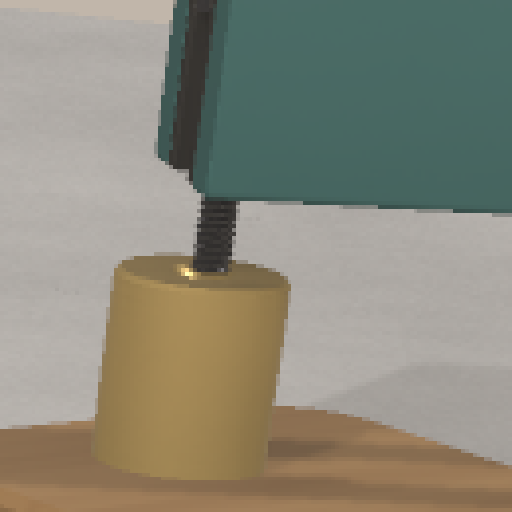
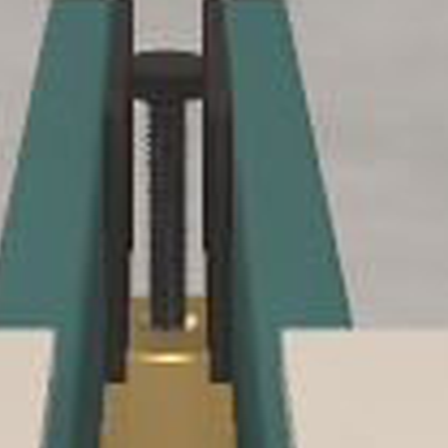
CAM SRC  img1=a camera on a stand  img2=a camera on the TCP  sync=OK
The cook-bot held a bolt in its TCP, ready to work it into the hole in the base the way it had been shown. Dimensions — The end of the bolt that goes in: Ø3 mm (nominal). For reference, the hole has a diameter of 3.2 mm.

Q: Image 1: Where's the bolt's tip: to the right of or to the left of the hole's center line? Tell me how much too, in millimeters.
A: right, 1 mm
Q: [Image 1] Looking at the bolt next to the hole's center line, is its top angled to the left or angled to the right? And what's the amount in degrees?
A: 0°
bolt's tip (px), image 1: [210, 270]
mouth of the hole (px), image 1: [203, 272]
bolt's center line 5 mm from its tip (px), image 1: [220, 200]
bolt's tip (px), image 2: [167, 323]
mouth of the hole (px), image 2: [168, 323]
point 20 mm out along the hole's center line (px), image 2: [168, 65]
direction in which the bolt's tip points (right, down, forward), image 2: [0.00, 0.97, 0.24]
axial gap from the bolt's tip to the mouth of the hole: 0 mm
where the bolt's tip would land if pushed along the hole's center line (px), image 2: [167, 325]
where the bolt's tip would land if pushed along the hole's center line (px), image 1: [210, 272]
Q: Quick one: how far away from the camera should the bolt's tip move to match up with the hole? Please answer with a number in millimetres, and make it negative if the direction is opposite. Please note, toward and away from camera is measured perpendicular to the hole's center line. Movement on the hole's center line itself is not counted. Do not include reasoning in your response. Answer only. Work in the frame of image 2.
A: 1
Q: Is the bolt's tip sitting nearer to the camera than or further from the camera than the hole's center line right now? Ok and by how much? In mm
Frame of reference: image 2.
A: nearer, 1 mm
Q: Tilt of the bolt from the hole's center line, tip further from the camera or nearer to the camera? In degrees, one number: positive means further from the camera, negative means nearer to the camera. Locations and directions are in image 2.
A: 0
